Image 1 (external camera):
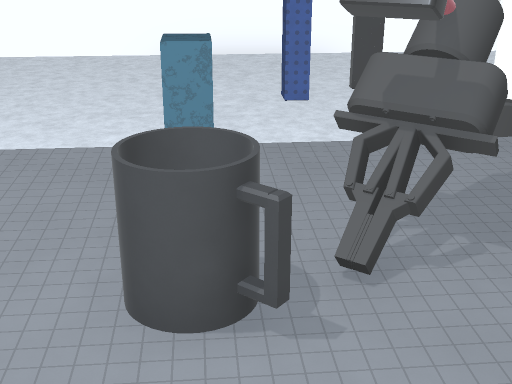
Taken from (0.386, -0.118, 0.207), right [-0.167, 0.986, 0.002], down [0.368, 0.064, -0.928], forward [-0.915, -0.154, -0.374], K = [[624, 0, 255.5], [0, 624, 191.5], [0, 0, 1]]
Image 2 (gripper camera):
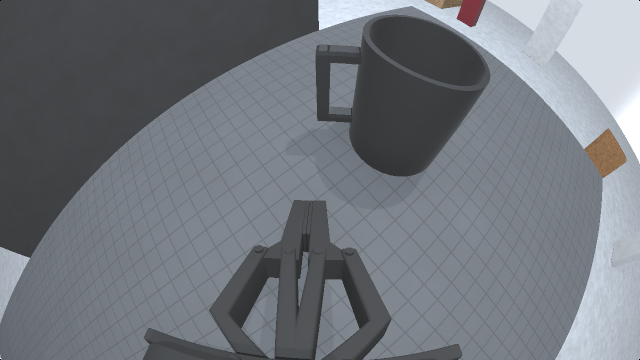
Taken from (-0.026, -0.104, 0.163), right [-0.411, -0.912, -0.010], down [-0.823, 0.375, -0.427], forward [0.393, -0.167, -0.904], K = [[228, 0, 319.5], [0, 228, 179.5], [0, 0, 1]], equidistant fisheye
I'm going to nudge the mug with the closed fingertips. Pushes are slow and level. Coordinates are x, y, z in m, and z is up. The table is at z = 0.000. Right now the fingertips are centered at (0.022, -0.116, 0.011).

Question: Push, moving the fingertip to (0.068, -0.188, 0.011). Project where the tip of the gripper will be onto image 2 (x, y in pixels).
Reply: (366, 128)

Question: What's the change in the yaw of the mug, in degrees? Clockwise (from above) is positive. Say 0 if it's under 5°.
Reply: 15

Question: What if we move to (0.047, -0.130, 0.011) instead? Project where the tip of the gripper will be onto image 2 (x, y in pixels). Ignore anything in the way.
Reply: (313, 172)

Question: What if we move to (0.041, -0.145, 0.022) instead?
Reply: (335, 164)
